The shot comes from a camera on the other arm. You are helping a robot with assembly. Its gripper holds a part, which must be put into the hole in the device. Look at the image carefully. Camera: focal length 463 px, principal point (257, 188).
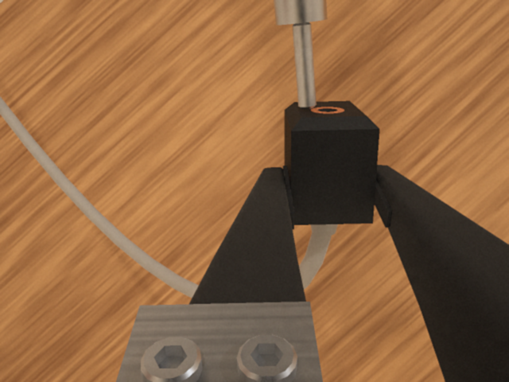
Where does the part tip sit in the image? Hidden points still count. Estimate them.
(307, 107)
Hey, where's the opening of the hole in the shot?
(327, 110)
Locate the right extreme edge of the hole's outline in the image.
(337, 110)
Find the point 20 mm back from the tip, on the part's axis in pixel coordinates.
(300, 11)
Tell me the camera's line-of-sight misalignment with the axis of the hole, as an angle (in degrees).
79°
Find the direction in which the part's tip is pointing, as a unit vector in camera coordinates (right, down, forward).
[0.11, 0.93, 0.36]
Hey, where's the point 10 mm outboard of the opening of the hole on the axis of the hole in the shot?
(329, 63)
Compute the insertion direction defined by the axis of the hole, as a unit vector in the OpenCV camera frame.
[0.02, 0.94, 0.35]
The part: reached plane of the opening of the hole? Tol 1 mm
Yes
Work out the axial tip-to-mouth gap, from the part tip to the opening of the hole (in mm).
0.6 mm
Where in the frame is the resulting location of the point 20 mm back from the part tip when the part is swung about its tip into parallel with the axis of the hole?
(309, 11)
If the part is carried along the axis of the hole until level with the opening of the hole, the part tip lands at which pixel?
(307, 110)
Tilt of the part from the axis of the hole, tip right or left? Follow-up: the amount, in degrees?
Right, 5°
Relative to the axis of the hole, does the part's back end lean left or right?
Left
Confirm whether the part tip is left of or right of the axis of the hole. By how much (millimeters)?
Left, 4.4 mm
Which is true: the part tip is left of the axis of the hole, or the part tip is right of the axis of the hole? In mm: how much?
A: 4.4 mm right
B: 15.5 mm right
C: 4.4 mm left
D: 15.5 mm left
C
